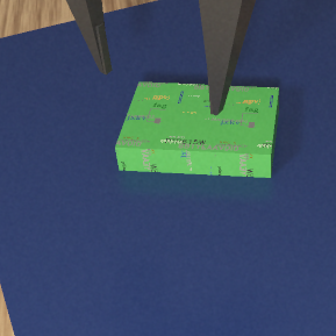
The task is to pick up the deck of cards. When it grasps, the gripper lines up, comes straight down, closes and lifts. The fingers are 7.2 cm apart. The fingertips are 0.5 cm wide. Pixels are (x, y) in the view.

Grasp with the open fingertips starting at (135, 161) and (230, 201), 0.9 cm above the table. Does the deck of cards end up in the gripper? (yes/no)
no
